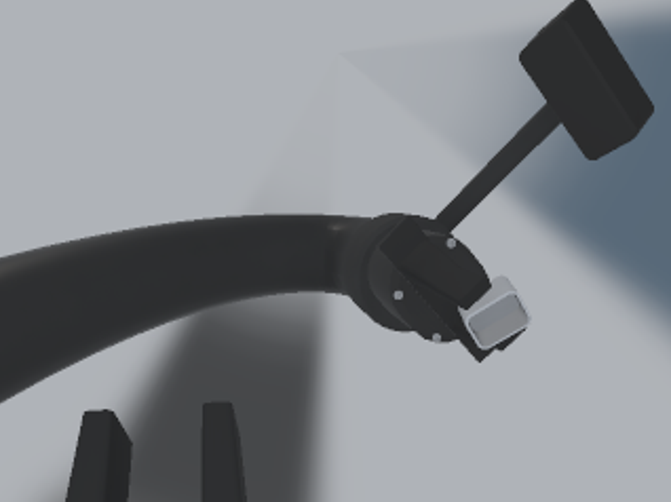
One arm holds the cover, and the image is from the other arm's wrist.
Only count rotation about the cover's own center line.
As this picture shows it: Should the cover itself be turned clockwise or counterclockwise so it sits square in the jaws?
Counterclockwise
